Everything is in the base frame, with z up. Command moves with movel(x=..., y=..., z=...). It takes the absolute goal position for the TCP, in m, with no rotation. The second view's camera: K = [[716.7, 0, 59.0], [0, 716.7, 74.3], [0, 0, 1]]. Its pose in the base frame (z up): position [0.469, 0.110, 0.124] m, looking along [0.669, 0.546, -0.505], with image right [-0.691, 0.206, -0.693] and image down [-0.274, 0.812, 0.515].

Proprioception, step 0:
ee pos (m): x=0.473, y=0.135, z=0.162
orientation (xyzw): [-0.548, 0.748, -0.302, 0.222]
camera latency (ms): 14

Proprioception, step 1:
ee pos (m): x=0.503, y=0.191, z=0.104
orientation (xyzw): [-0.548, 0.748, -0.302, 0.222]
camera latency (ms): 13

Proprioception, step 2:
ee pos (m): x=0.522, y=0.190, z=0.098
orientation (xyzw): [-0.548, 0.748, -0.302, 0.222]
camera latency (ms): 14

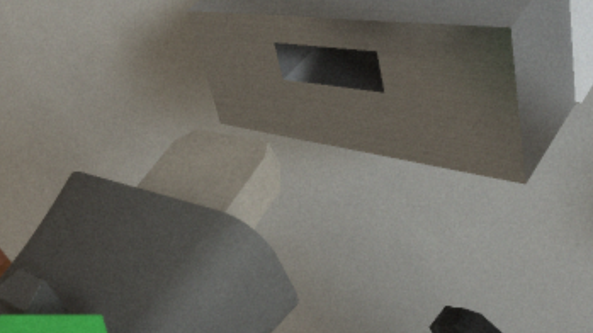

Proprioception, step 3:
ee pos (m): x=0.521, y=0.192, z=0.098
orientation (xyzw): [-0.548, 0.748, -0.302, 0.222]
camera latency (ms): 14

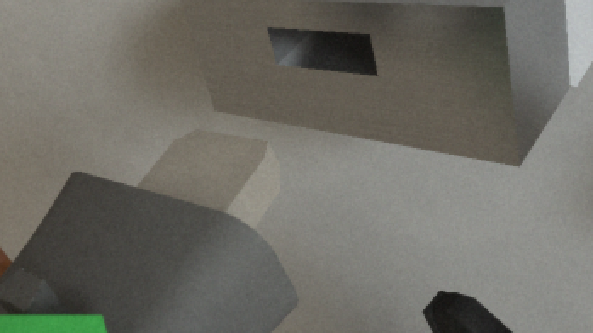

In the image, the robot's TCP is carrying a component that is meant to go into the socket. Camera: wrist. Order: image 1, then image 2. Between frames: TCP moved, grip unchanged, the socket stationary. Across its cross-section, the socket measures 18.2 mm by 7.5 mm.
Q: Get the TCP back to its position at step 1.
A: movel(x=0.503, y=0.191, z=0.104)
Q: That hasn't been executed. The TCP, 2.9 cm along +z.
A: movel(x=0.521, y=0.192, z=0.127)
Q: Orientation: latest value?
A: [-0.548, 0.748, -0.302, 0.222]
